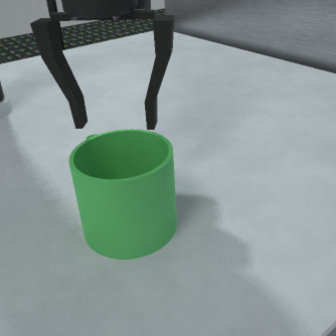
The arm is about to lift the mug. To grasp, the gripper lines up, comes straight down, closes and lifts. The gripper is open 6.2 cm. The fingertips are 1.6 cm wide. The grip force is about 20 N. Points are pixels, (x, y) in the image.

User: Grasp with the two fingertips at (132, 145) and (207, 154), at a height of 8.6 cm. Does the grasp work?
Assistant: No.
